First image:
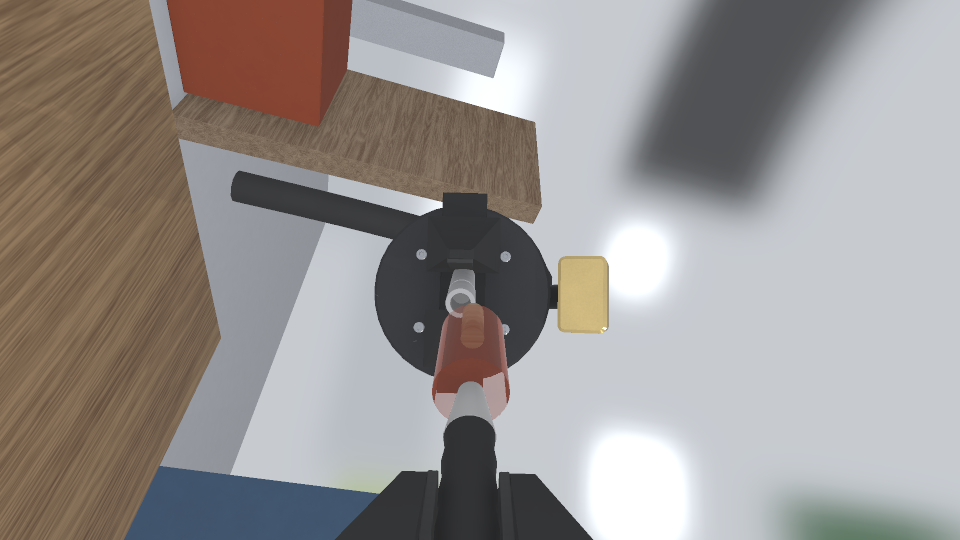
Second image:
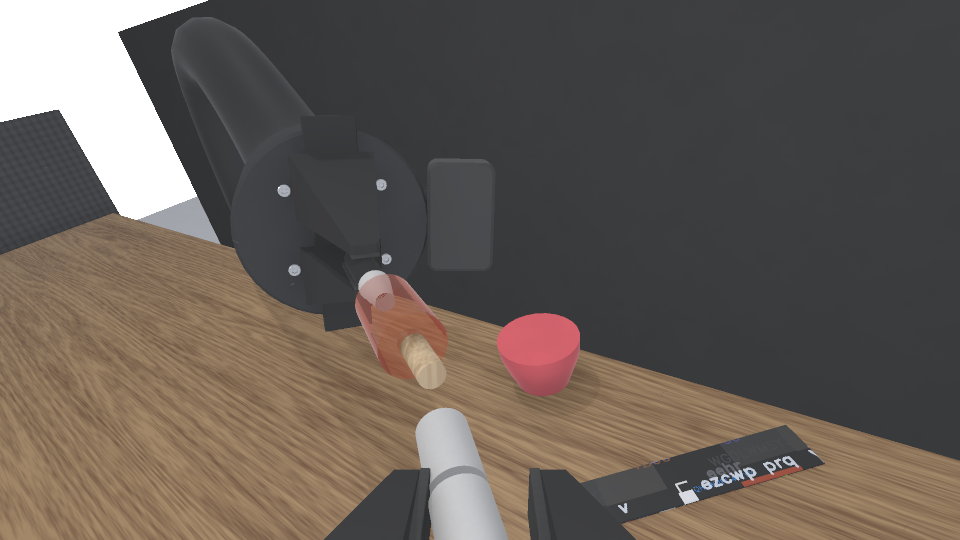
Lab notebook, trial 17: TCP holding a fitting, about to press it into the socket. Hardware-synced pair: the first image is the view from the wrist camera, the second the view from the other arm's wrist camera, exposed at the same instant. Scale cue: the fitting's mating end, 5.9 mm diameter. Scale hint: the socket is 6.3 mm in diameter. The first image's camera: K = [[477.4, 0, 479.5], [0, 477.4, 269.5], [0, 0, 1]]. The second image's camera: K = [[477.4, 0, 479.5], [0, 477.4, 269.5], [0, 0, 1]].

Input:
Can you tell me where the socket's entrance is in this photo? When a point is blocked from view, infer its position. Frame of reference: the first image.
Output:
x=460, y=303
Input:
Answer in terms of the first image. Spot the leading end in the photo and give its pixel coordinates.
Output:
x=473, y=312
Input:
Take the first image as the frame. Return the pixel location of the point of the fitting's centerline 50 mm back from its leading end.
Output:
x=470, y=423
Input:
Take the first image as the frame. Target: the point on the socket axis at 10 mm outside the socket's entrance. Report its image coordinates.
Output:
x=459, y=311
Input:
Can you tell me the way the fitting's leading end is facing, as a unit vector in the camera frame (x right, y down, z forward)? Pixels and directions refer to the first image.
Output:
[0.00, -0.32, 0.95]
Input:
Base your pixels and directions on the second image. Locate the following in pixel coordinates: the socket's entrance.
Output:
x=442, y=430
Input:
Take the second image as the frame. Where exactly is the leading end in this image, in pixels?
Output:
x=432, y=376
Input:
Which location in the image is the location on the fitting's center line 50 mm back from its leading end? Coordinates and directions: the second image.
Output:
x=377, y=290
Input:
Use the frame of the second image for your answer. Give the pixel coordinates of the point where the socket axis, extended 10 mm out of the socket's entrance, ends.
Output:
x=433, y=397
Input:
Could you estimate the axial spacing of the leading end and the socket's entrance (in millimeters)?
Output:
11 mm
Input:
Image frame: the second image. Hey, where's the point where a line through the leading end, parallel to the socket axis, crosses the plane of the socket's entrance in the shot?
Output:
x=442, y=411
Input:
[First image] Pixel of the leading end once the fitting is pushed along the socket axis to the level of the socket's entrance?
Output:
x=473, y=302
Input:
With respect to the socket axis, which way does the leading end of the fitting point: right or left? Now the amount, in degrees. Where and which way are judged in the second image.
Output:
right, 10°
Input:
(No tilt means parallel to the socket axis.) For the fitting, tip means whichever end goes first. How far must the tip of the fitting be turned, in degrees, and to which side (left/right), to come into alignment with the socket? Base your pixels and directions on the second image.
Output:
10 degrees, left
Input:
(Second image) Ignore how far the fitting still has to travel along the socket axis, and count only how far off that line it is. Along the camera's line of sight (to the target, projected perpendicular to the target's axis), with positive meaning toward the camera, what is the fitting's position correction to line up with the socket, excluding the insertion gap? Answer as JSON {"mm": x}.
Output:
{"mm": -4}
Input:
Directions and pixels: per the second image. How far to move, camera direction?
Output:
4 mm away from the camera.
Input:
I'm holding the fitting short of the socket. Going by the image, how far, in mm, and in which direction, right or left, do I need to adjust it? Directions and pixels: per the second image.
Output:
1 mm, left
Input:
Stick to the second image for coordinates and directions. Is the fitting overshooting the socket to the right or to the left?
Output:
right
